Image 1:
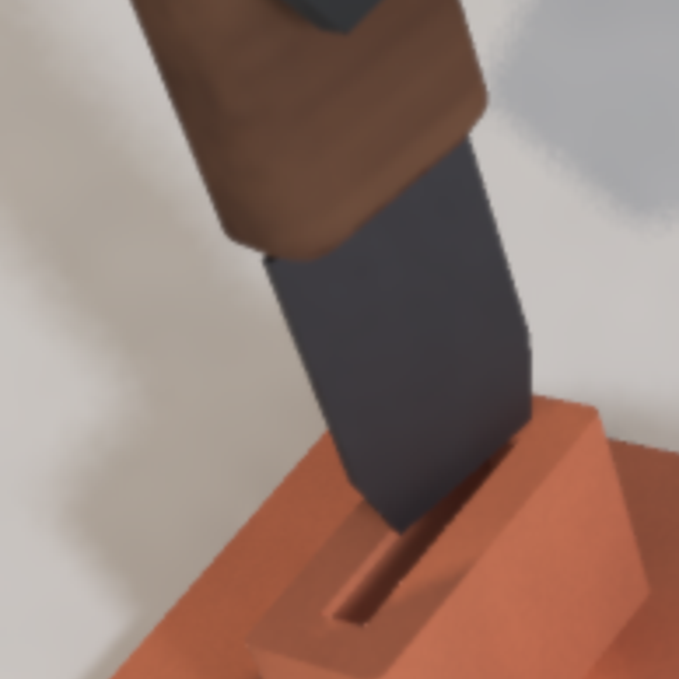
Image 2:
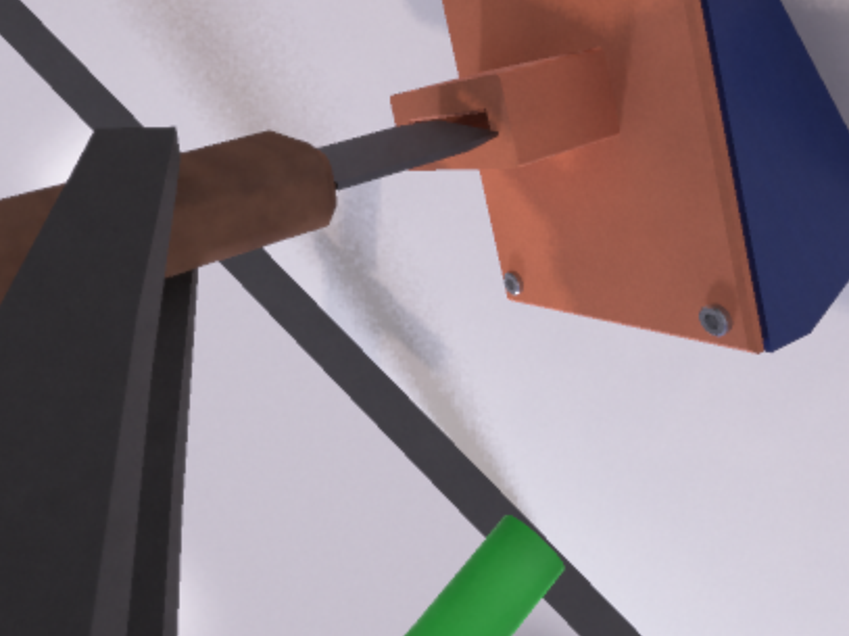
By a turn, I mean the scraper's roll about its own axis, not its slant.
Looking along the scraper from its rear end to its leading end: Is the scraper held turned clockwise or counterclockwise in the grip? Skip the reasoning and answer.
Counterclockwise
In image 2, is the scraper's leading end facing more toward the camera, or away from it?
Away
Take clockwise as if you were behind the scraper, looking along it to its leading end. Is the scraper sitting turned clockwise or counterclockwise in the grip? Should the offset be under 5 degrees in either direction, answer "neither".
Counterclockwise
